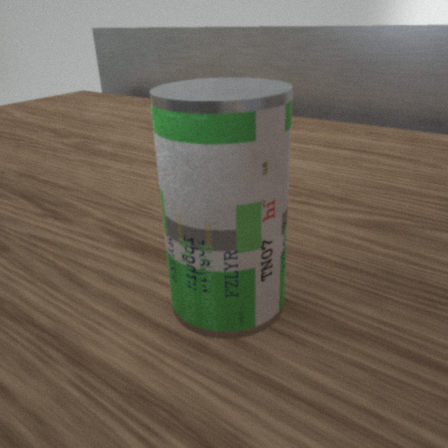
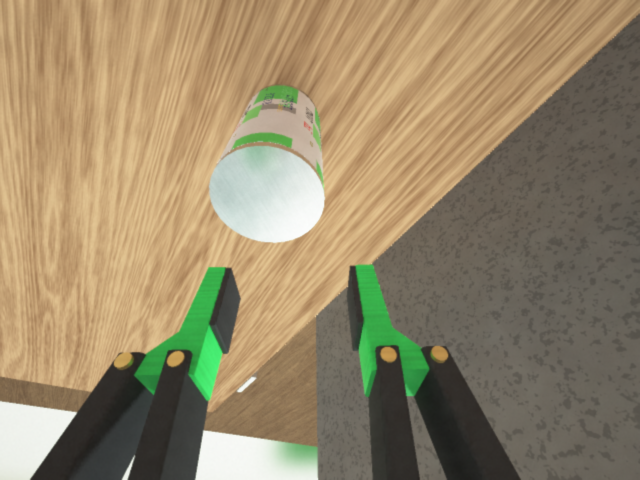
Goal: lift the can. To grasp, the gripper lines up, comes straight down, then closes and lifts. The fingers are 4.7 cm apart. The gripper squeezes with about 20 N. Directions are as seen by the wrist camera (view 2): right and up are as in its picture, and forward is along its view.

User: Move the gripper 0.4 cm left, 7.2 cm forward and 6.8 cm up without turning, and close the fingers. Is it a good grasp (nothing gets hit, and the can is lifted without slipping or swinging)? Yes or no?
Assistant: No
